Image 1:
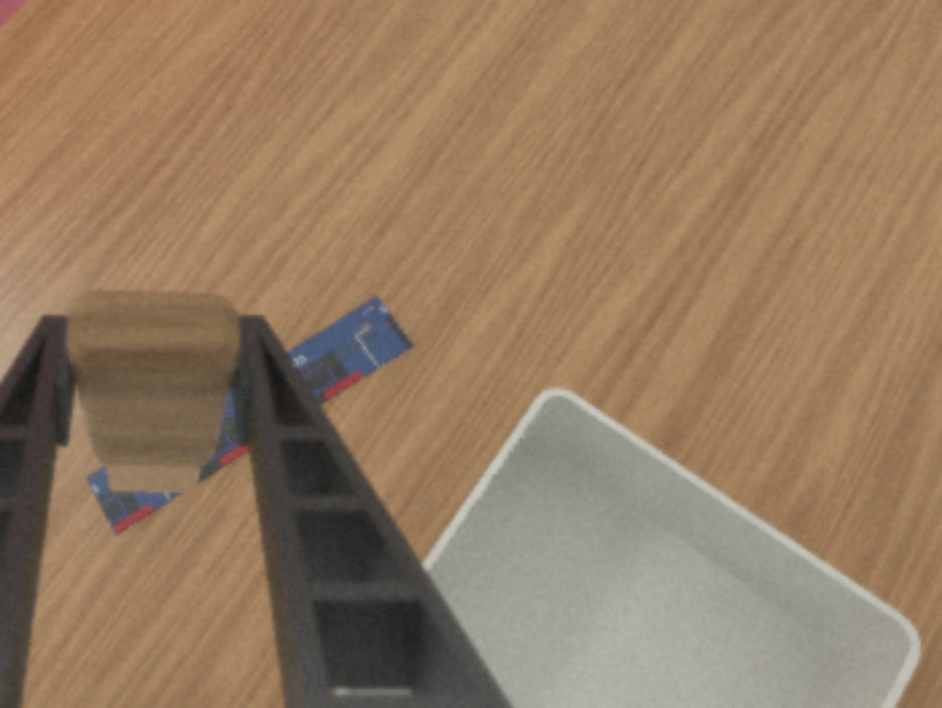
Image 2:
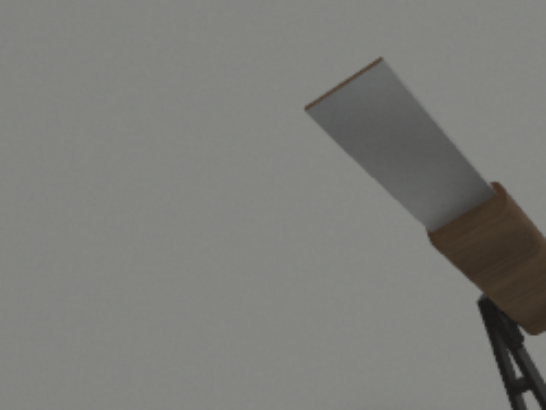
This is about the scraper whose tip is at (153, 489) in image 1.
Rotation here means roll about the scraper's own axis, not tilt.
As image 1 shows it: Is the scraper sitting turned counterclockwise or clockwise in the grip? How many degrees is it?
2° clockwise
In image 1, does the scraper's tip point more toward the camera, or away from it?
away
